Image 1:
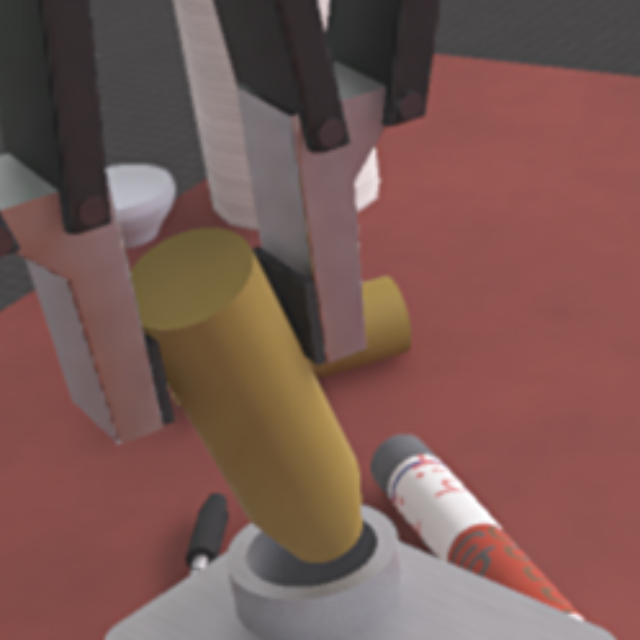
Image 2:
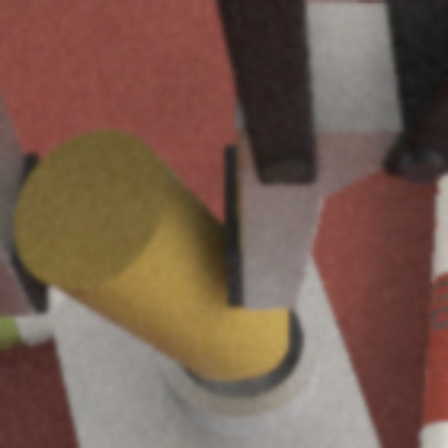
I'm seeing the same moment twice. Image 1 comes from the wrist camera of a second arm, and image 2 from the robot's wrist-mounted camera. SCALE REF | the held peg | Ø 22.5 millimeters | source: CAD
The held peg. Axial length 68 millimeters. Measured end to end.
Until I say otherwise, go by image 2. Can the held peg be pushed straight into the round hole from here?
Not yet. Swing the held peg's top 18° to the right and 9° further from the camera, pivoting on its leading end. Move the held peg 0.0024 m to the left and 0.0020 m further from the camera. Then guide it straight in.
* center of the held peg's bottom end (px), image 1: (325, 531)
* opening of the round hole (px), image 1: (311, 548)
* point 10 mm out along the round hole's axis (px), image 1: (304, 504)
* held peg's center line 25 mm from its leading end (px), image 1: (279, 447)
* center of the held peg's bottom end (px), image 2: (251, 339)
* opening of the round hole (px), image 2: (239, 339)
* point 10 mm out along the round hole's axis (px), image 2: (238, 316)
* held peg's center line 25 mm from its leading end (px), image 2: (205, 301)
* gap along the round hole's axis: 0.0039 m
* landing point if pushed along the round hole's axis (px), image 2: (252, 347)
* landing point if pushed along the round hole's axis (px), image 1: (328, 547)
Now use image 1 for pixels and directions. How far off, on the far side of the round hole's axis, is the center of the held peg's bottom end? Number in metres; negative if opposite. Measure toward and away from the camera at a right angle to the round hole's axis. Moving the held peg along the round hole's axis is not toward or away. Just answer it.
-0.0008
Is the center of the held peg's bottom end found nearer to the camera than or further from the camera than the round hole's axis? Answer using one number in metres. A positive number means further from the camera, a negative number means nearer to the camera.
-0.0008
